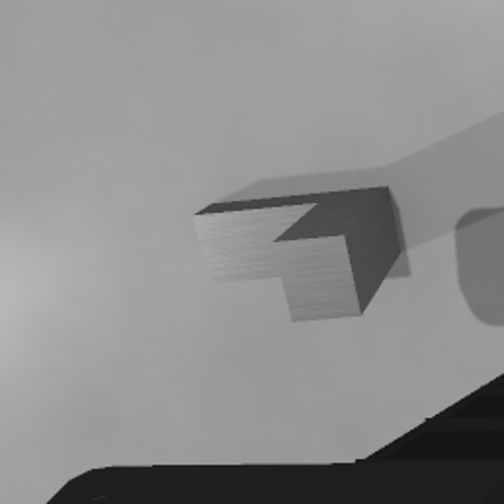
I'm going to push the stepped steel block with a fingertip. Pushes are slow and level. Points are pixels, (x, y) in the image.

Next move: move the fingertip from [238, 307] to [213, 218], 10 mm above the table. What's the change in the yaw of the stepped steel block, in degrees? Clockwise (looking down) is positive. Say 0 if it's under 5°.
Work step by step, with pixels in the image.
In the image, it goes mostly up.
The center of mass is at [317, 244]. Projected to the push's height, it's at [326, 234].
The push's line passes left of the center of mass.
Pushing up, left of the center of mass, turns it clockwise.
Answer: 32
